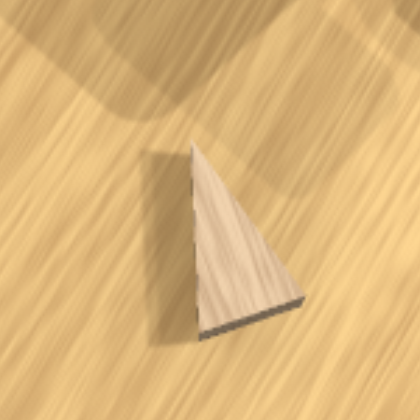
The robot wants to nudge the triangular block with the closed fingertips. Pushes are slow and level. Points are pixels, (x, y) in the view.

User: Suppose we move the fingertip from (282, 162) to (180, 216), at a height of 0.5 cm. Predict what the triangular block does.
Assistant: It slides, and turns counterclockwise by about 40° (seen from above).

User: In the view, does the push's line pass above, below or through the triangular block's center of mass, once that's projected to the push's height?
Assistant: Above it

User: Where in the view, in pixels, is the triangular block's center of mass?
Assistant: (231, 261)

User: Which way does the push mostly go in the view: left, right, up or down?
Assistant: left
